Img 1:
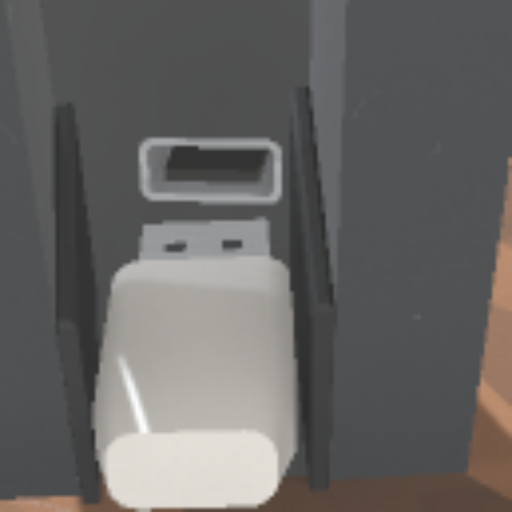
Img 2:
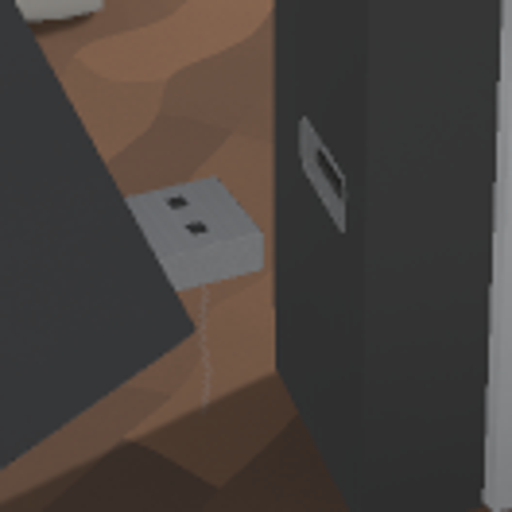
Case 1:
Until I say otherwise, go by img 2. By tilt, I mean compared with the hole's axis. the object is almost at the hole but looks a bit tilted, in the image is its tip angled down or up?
its tip is angled up.
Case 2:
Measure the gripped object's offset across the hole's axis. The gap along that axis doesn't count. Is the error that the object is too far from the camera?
Yes
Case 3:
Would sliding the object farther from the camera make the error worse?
Yes
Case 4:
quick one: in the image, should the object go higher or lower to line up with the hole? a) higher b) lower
a
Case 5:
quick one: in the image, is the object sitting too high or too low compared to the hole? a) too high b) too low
b
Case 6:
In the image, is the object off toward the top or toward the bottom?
Bottom
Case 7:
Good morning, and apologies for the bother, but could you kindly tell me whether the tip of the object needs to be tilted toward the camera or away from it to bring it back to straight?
Toward
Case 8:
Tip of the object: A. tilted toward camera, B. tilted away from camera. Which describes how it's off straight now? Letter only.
B
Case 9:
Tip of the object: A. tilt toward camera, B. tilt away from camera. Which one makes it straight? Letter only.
A
